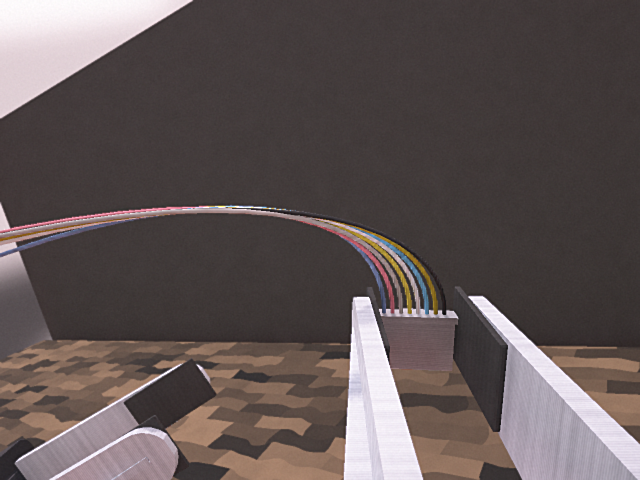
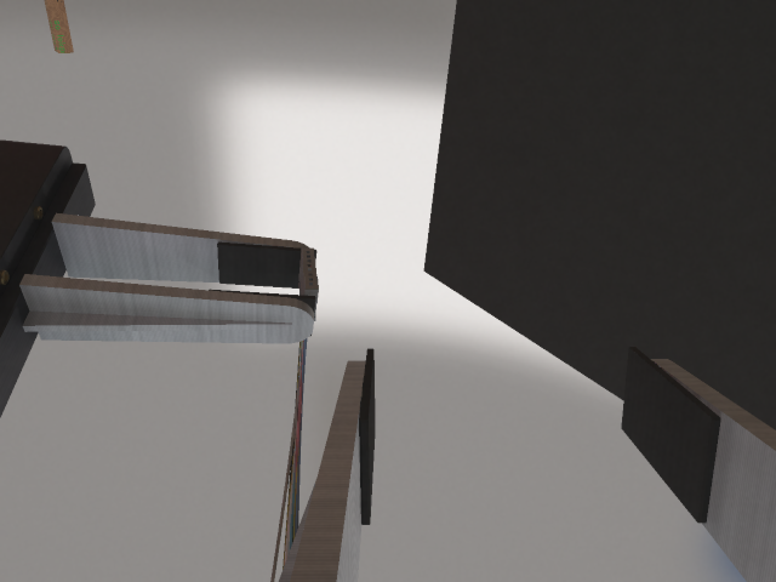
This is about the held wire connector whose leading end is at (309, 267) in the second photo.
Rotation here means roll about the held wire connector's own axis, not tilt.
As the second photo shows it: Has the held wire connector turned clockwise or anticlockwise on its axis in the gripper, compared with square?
anticlockwise
